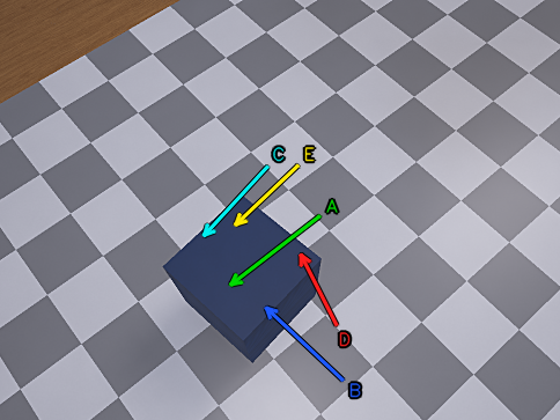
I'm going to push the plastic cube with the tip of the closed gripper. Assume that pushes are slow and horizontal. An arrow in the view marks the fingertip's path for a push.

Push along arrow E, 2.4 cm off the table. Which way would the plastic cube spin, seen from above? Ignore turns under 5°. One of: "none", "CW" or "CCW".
CCW
